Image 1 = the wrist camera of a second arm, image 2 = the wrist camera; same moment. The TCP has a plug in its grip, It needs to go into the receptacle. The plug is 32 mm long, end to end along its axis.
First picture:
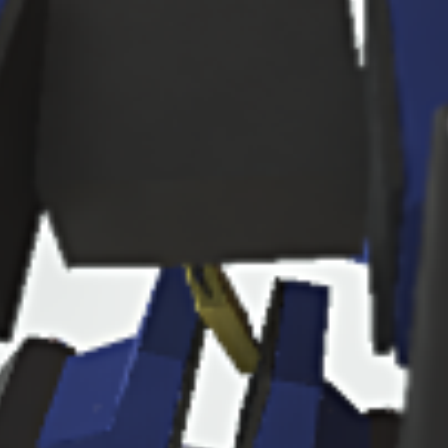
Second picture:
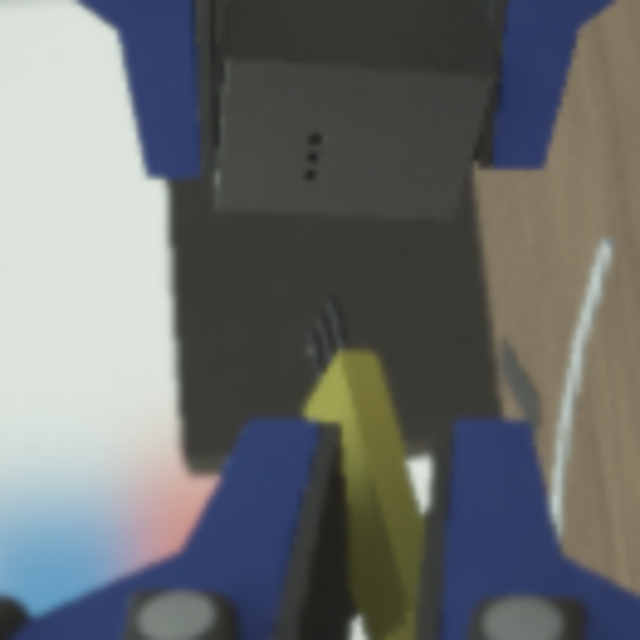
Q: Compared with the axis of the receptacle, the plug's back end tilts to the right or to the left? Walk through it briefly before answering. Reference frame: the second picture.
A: Leading end at (322, 316)
30 mm back along its center line: (404, 616)
If it were straight, that would be at (342, 618)
The difference has a component of 62.3 px to the right
At about 12.89 px/mm, that's 62.3 / 12.89 = 4.8 mm
Its back end leans asin(4.8 / 30) = 9° that way, so its leading end points to the left
=> Right
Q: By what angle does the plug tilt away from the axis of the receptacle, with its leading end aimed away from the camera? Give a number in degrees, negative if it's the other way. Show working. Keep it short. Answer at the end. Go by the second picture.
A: If it were straight, the plug would be seen about 51° from end-on
It's seen about 54° from end-on
Its back end leans 54 - 51 = 3° further from the camera, so its leading end points nearer to the camera
=> -3
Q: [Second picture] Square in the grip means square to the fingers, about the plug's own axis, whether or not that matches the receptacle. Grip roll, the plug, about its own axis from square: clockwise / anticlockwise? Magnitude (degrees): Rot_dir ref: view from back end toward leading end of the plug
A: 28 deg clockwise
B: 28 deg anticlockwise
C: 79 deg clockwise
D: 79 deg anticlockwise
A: A
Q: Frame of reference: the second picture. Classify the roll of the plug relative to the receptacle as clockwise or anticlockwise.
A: Clockwise
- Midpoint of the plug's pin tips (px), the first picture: (188, 250)
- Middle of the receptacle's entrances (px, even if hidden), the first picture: (173, 153)
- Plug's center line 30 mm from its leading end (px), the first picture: (242, 341)
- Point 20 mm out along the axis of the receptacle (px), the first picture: (188, 246)
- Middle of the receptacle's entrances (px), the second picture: (313, 157)
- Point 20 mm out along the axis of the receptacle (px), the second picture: (321, 310)
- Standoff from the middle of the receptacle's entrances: 20.8 mm
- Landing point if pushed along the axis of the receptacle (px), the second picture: (313, 157)
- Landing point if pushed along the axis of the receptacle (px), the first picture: (173, 154)
